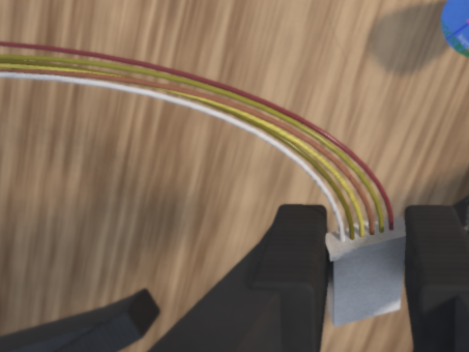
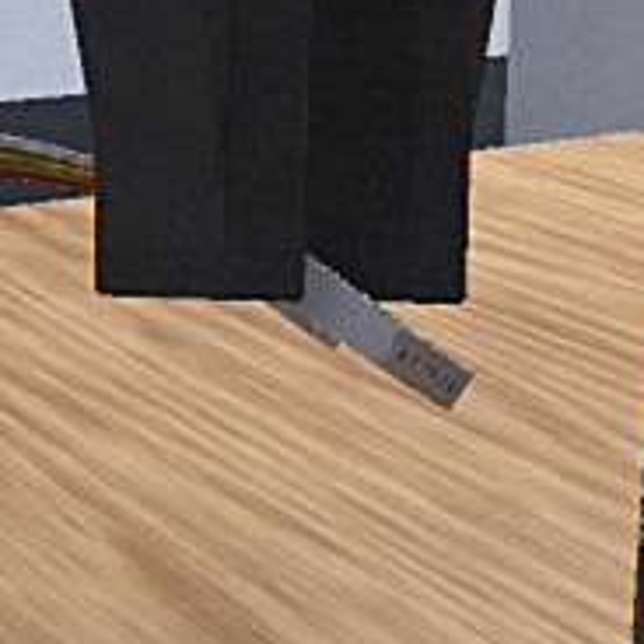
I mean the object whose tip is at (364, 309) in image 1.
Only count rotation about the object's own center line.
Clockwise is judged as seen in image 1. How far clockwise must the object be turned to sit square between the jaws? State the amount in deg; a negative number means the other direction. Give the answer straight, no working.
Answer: +19
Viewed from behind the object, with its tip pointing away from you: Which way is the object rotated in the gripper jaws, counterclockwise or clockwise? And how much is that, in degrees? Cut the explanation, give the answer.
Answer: counterclockwise, 19°
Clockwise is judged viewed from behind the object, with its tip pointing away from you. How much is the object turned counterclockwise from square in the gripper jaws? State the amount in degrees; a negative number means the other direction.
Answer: +19
